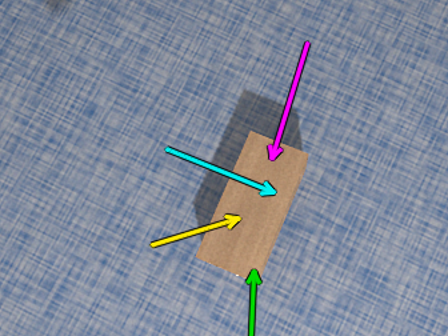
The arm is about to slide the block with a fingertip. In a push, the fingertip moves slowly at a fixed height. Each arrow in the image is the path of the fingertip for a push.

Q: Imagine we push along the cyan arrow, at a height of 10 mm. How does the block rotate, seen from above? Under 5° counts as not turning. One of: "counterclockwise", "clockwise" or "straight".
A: clockwise
